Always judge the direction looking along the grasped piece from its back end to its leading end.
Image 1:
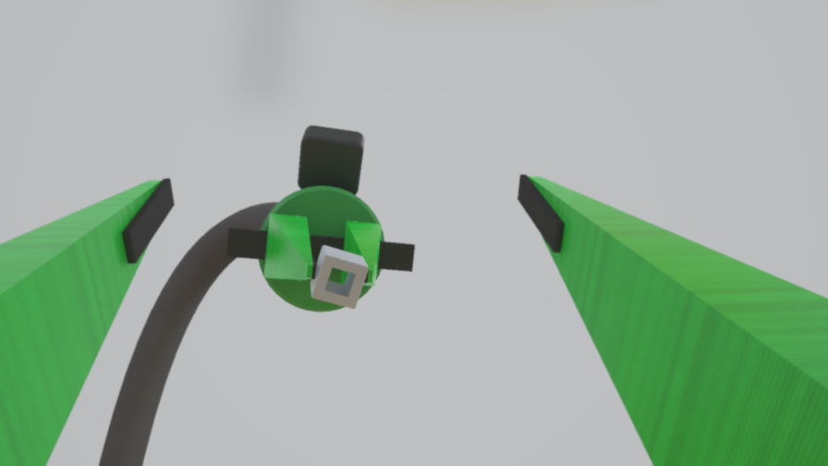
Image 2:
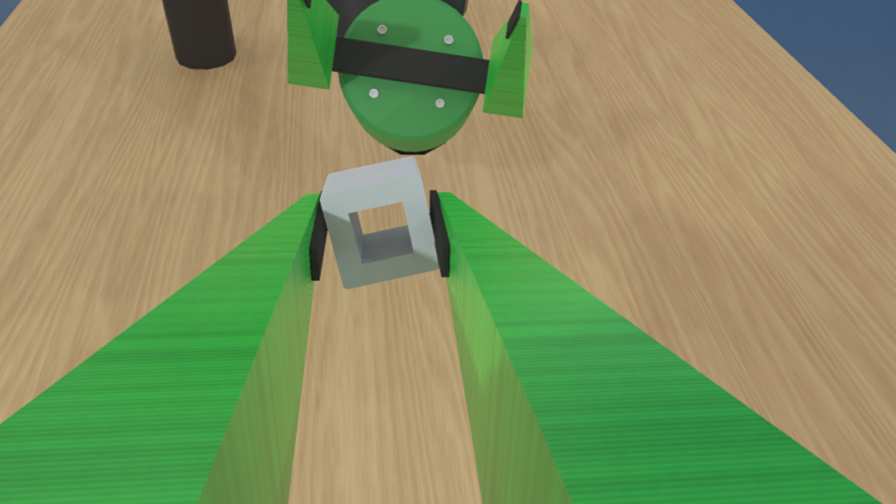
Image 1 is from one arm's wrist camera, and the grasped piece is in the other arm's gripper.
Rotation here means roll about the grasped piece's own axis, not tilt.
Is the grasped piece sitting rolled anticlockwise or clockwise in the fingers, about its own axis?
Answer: anticlockwise
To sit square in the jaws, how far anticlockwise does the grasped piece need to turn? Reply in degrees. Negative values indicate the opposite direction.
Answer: -11.7
